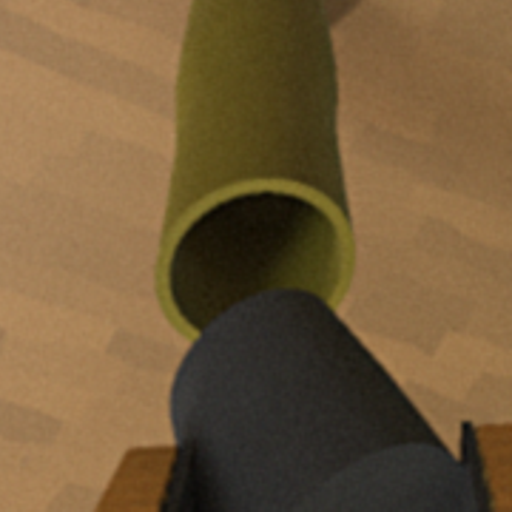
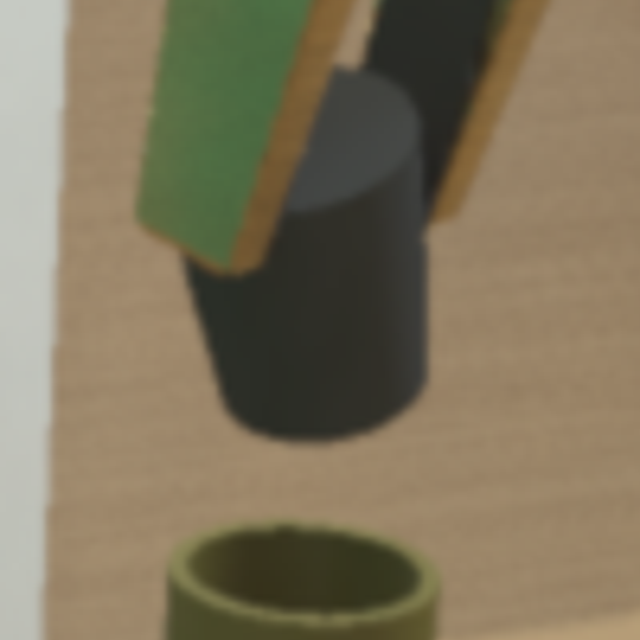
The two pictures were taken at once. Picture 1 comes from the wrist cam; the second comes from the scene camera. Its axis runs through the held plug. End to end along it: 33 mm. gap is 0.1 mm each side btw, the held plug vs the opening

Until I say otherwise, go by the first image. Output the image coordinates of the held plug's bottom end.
x=258, y=371
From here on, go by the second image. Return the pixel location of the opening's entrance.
x=304, y=570
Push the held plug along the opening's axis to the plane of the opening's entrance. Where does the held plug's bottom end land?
x=311, y=572
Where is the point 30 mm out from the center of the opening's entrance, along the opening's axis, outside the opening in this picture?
x=320, y=328
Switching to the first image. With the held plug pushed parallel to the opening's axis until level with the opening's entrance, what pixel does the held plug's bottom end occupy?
x=258, y=262
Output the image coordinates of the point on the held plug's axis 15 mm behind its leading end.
x=298, y=449
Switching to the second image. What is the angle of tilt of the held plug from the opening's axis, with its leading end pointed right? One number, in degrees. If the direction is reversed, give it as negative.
+10.5
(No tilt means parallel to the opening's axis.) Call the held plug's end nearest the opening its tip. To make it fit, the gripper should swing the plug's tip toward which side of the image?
Left
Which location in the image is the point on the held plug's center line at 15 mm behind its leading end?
x=308, y=273
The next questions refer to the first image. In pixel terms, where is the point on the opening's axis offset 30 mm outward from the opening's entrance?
x=257, y=411
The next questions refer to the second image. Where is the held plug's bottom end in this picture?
x=324, y=380
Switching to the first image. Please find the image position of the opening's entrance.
x=257, y=268
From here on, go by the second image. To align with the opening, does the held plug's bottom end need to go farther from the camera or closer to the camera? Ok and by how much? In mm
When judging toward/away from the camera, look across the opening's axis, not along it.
1 mm farther
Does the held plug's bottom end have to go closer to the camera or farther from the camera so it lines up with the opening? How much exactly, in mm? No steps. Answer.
1 mm farther
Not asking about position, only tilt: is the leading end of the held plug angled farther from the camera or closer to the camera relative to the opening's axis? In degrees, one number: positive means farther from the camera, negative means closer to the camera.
+16.2
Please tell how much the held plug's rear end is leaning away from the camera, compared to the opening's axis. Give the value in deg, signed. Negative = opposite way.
-16.2
